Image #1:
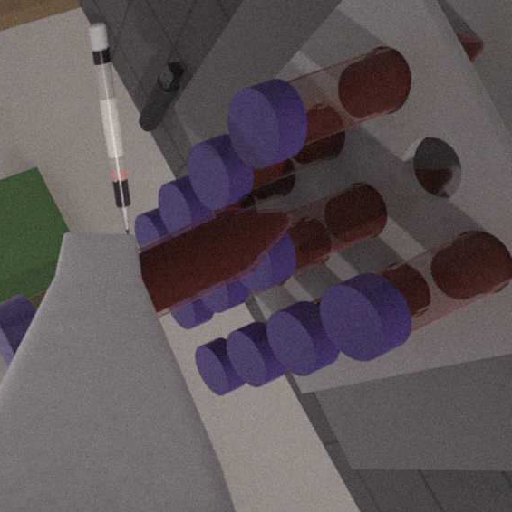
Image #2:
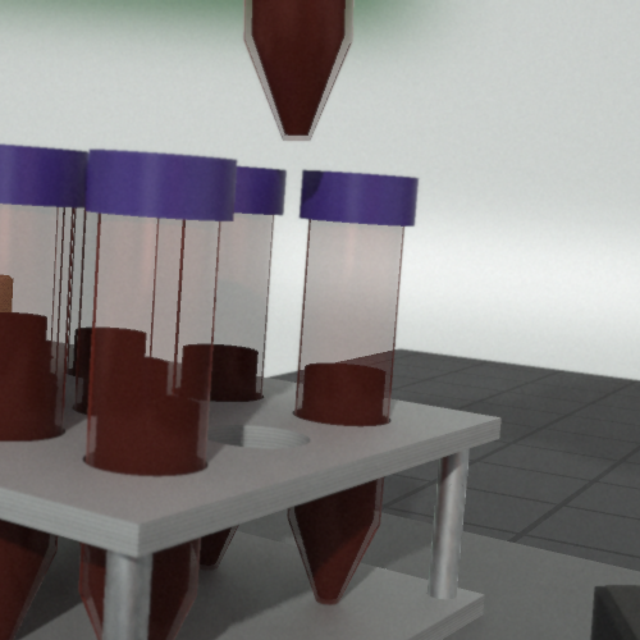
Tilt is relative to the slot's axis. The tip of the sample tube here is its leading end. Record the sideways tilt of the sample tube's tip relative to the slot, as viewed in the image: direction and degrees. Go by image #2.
Right, 3°

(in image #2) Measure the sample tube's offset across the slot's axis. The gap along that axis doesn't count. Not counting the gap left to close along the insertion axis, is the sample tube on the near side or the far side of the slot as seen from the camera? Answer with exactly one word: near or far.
far

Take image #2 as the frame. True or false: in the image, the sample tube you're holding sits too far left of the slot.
False

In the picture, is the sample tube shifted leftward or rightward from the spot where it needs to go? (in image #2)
It's shifted rightward.

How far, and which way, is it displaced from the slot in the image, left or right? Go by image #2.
3.0 mm right
